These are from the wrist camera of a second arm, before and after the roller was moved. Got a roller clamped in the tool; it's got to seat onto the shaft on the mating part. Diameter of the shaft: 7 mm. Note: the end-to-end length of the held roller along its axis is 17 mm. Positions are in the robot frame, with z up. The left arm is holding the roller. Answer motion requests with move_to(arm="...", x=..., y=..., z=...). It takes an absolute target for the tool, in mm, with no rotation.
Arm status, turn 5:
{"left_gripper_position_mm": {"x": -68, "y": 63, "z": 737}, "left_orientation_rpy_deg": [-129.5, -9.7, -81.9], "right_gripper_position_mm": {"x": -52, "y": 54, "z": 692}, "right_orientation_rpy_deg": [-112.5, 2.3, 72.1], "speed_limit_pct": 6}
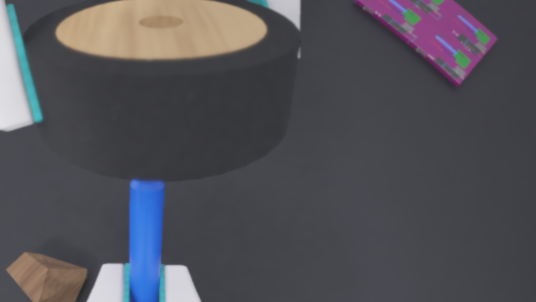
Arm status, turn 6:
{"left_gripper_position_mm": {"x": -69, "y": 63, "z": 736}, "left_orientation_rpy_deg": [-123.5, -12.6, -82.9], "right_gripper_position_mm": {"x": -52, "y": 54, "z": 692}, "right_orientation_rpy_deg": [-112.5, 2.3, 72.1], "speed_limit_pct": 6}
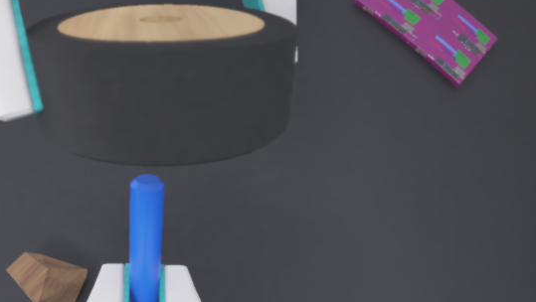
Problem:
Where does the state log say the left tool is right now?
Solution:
{"x": -69, "y": 63, "z": 736}
